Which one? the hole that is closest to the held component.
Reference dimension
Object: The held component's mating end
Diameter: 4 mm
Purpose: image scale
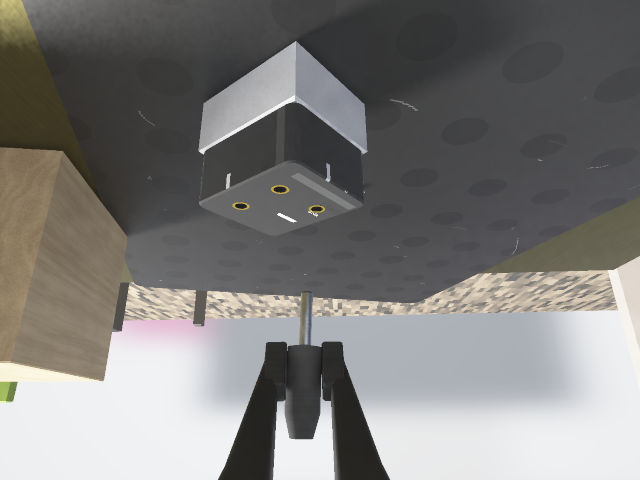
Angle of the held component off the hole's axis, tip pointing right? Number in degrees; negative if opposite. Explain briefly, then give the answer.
Tip at [307, 292]
30 mm back along its center line: [303, 387]
If it were straight, that would be at [306, 387]
The difference has a component of 3.6 px left
At about 3.25 px/mm, that's 3.6 / 3.25 = 1.1 mm
Its back end leans asin(1.1 / 30) = 2° that way, so its tip points right
So: 2
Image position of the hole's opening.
[316, 209]
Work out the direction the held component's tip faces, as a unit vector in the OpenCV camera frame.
[0.03, -0.93, 0.36]
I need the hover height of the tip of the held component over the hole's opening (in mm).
30.4 mm
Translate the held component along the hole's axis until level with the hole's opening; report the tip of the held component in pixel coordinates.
[307, 209]
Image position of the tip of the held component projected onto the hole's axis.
[317, 291]
